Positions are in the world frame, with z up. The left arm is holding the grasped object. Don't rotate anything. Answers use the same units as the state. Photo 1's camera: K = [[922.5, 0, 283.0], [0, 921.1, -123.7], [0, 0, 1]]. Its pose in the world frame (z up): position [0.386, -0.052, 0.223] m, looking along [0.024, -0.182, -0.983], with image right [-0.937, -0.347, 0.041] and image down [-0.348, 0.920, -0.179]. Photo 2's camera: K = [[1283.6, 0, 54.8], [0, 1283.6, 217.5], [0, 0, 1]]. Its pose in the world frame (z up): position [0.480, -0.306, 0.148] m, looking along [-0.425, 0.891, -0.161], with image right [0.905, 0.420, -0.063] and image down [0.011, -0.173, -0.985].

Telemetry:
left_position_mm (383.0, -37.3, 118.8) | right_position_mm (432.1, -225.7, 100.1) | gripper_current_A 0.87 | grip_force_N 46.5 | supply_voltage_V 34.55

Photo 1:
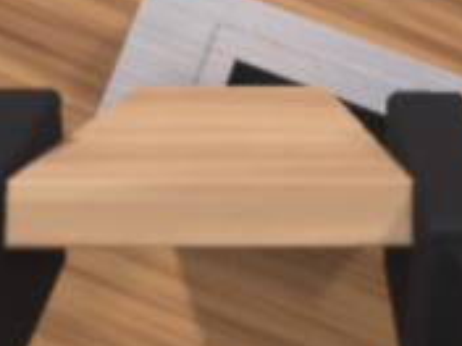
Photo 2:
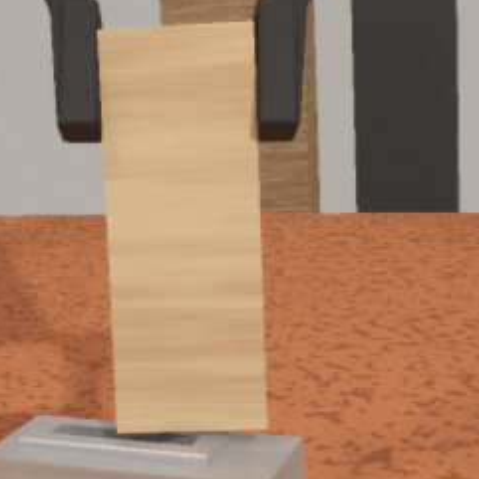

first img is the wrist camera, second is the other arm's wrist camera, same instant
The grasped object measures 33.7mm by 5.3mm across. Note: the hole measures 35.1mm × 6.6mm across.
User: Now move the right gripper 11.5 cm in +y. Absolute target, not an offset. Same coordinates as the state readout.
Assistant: (432.1, -110.7, 100.1)
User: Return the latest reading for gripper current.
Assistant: 0.87 A
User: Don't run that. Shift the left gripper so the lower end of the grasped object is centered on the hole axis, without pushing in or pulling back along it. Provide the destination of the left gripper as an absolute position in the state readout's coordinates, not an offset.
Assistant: (367.7, -41.2, 118.8)
